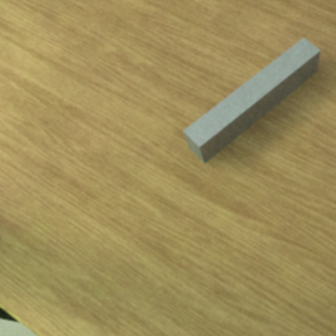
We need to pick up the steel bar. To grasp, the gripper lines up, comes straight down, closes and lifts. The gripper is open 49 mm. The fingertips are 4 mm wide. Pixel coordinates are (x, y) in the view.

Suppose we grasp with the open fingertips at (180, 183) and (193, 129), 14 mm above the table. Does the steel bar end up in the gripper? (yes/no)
no
